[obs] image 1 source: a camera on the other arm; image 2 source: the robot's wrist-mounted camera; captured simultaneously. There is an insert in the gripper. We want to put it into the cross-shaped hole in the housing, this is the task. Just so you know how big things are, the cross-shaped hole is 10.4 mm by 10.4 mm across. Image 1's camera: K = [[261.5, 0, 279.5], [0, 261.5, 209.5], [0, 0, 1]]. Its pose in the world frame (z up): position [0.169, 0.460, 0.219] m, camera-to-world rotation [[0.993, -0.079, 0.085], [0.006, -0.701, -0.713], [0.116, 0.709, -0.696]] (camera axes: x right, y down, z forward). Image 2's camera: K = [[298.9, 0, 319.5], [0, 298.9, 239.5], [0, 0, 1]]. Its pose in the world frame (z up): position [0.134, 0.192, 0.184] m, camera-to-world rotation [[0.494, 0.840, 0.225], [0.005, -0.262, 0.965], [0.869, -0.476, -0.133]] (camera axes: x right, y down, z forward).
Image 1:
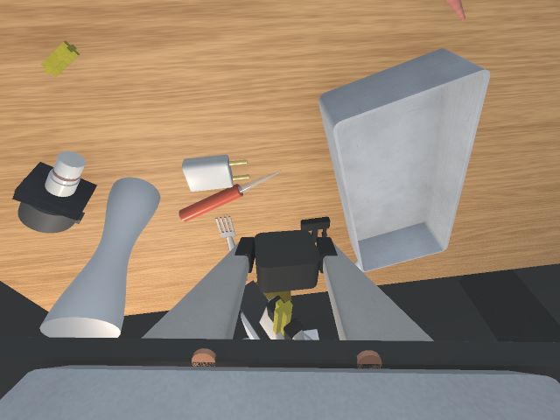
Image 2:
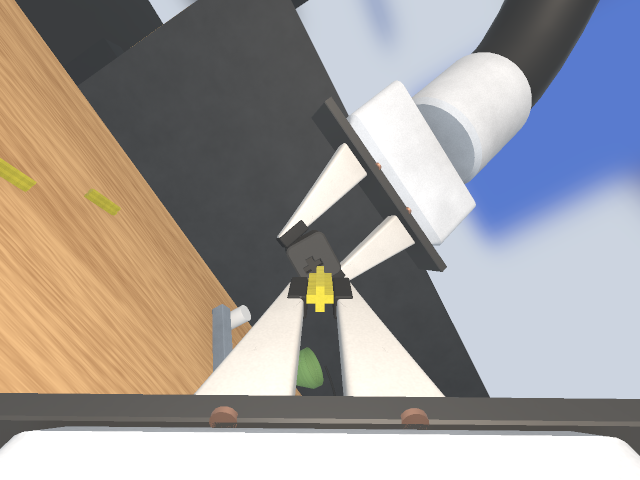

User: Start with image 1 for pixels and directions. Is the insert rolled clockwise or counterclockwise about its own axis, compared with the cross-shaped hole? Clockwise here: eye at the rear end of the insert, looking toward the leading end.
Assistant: Clockwise
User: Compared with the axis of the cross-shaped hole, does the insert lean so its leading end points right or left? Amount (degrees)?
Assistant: 2° right
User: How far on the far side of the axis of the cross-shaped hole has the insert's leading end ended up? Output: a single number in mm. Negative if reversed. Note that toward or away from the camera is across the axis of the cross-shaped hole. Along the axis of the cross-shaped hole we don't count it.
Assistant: 0.1
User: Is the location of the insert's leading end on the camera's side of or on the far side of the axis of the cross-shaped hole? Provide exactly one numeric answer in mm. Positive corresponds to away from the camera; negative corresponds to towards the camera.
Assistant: 0.1
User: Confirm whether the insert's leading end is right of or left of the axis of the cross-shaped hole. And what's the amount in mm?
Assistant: 1.7 mm left
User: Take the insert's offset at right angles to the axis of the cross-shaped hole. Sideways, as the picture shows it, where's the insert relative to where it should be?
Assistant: Too far left
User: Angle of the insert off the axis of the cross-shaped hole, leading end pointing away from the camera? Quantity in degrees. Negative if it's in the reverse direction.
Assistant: -11
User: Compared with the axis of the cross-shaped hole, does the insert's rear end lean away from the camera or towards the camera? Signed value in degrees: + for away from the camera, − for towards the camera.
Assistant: 11
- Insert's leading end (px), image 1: (283, 307)
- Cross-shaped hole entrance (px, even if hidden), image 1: (289, 269)
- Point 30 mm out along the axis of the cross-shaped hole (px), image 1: (286, 309)
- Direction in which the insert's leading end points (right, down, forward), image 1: [0.05, -0.73, -0.69]
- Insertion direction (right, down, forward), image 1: [0.03, -0.85, -0.53]
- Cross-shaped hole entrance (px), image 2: (313, 266)
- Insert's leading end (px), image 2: (320, 276)
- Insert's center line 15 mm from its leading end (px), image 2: (320, 288)
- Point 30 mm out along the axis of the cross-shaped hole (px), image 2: (323, 279)
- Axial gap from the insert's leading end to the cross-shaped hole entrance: 29.0 mm
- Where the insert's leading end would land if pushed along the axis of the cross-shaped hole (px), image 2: (311, 264)
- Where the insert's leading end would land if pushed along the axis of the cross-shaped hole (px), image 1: (285, 268)
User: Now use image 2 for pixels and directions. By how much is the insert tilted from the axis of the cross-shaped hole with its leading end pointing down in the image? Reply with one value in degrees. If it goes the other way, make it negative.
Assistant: -6
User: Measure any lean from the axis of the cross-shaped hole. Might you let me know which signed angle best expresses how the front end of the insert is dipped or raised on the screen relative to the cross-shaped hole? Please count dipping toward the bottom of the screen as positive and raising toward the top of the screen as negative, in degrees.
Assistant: -6°
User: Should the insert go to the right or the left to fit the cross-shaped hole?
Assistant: It should go to the right.
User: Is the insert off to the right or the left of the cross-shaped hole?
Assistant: It's off to the left.
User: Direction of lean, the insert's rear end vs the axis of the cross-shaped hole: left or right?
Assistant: Left
